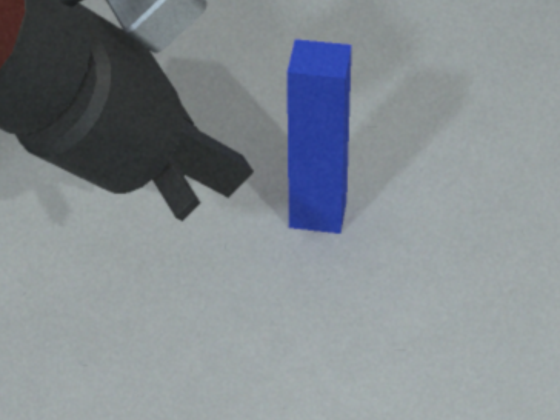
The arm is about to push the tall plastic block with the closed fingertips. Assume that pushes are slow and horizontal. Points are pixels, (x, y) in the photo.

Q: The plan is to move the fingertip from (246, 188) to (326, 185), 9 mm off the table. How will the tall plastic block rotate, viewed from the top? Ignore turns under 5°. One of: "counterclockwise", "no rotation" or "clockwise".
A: clockwise
